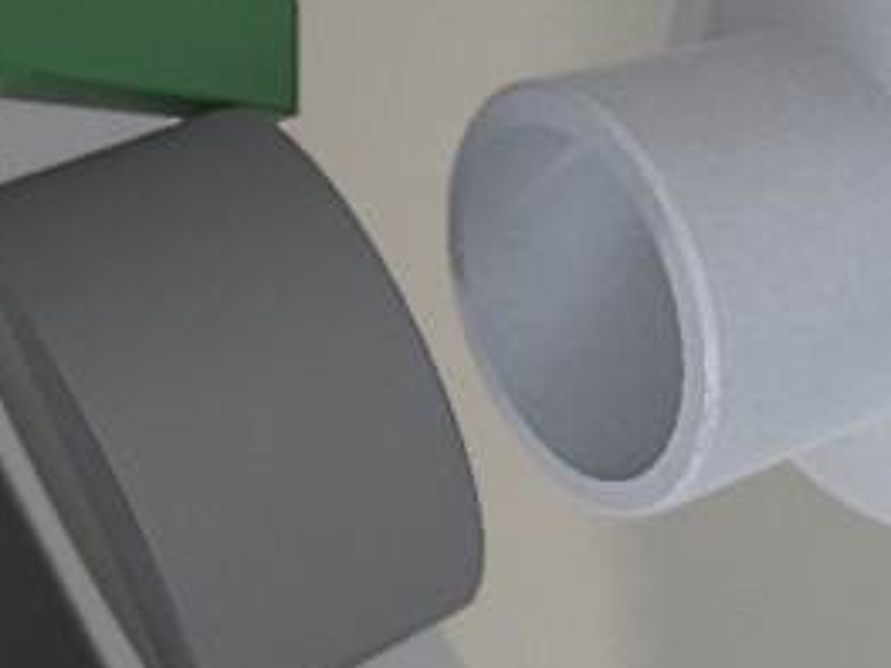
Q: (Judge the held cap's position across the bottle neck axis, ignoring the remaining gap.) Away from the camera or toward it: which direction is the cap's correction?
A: Toward the camera.
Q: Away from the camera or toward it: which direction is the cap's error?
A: Away from the camera.
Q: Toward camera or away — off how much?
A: 3.6 mm away from the camera.
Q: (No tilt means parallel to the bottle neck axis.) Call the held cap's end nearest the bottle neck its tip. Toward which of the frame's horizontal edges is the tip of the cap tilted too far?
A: Toward the top edge
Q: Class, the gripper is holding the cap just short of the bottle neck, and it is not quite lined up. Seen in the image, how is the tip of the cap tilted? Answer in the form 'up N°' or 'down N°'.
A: up 6°
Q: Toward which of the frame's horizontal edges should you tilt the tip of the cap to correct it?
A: Toward the bottom edge
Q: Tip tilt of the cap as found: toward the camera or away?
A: As found, the tip is tilted 9° toward the camera.
